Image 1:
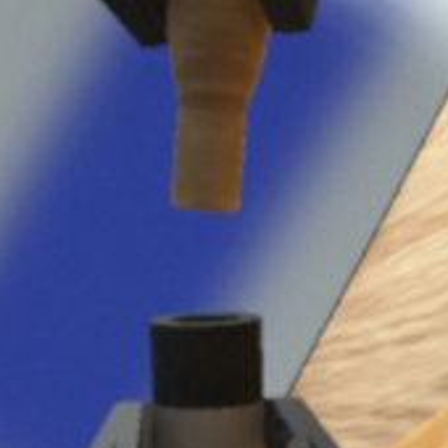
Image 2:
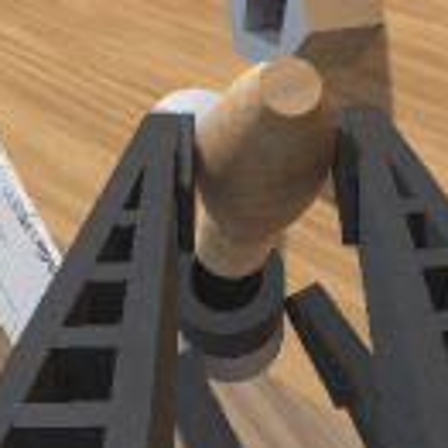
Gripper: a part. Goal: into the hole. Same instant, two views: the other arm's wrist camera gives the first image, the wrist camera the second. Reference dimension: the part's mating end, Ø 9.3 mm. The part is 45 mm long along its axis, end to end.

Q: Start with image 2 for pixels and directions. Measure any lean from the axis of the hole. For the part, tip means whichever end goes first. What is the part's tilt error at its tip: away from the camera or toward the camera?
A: The tip is off by 3° away from the camera.
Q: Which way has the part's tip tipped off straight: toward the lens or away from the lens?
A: Away from the lens, by 3°.
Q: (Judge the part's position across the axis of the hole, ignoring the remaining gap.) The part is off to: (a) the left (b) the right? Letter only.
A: b
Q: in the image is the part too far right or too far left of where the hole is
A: too far right
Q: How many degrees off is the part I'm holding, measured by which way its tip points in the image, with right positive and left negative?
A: -8°
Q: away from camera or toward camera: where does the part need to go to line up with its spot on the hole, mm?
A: away from camera, 1.1 mm
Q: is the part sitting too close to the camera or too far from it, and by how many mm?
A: too close to the camera, 1.1 mm
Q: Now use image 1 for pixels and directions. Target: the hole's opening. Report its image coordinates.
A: [205, 318]
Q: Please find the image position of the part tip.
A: [204, 207]
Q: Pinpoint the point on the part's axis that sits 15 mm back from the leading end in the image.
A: [213, 97]
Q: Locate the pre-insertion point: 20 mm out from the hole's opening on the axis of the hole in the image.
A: [199, 173]
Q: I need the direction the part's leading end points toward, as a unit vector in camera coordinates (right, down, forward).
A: [-0.07, 0.96, 0.26]
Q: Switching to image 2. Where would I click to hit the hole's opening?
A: [225, 277]
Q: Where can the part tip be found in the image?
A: [231, 242]
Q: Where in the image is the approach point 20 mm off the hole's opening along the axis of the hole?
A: [220, 220]
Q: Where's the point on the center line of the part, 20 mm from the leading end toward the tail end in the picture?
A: [253, 182]
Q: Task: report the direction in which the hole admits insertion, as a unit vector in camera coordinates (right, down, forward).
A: [0.04, 0.49, 0.87]
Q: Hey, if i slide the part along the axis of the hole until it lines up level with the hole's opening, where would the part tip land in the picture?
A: [234, 284]
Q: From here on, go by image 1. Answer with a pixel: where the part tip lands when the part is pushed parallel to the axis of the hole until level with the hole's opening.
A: [209, 319]
